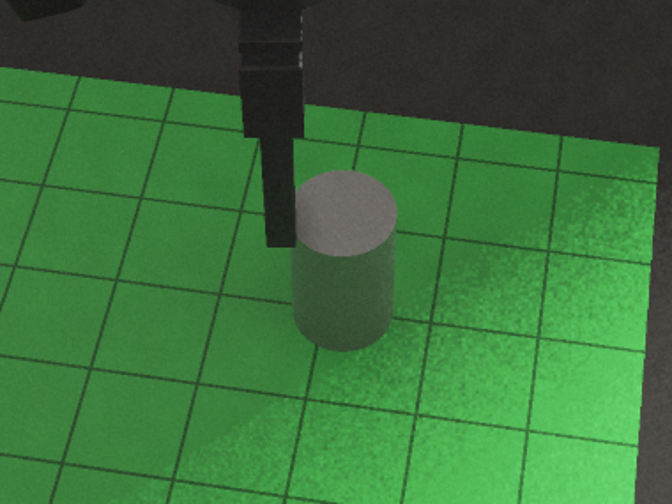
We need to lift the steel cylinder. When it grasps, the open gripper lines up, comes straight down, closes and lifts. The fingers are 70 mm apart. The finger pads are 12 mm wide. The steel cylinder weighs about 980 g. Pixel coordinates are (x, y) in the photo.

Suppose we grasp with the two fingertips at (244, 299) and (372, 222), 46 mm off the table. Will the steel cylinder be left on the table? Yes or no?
Yes
